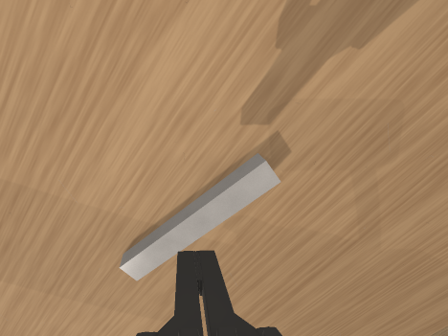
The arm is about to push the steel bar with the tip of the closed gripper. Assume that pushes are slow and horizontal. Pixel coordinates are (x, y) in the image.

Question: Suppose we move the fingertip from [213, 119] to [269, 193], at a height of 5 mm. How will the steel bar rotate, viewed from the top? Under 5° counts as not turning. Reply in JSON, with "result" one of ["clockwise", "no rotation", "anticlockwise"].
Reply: {"result": "clockwise"}
